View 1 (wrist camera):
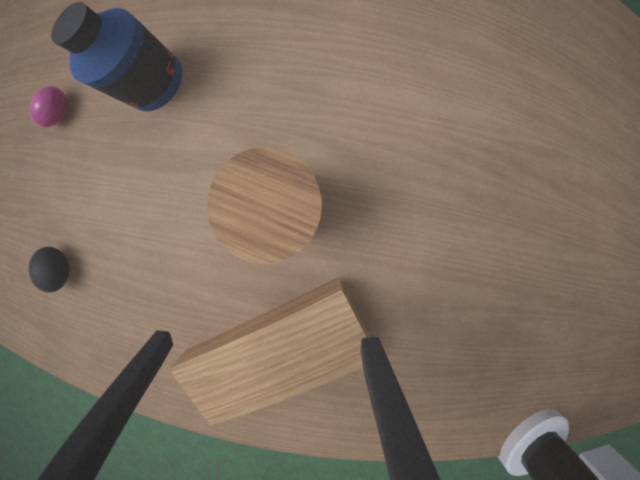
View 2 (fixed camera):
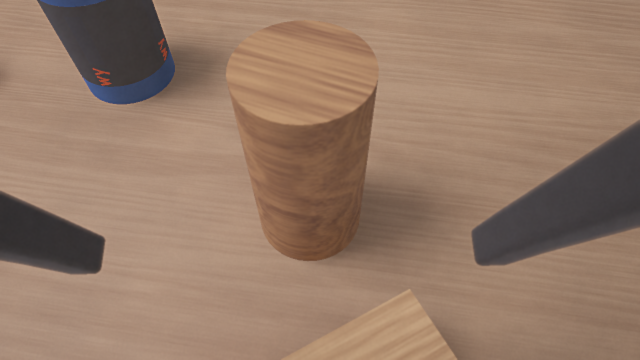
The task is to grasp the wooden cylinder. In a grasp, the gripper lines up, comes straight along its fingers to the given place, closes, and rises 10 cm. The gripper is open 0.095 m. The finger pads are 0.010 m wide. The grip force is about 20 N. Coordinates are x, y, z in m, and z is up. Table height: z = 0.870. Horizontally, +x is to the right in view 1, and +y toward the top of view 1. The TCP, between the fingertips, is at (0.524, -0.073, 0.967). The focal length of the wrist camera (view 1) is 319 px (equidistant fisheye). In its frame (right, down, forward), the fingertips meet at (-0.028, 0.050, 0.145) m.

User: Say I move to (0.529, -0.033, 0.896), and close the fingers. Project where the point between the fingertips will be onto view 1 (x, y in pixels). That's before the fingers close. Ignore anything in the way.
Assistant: (284, 245)

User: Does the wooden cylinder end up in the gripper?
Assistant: No
